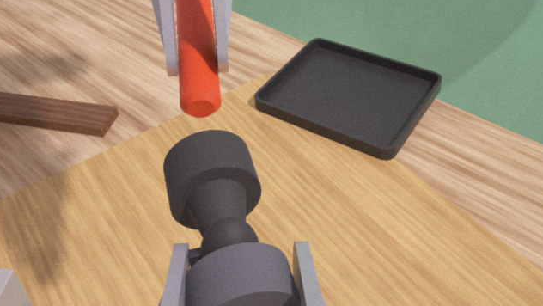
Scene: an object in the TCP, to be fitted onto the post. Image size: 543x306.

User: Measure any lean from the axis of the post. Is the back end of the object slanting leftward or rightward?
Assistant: It slants rightward.

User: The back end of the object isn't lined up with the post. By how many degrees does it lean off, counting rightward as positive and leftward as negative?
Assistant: +8°

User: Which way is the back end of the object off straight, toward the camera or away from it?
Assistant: Toward the camera, by 9°.

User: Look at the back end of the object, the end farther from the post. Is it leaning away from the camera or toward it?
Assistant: Toward it

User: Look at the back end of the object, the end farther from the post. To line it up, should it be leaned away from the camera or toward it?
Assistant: Away

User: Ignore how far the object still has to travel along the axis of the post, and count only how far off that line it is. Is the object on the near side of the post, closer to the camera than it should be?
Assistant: Yes

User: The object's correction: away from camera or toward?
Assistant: Away from the camera.
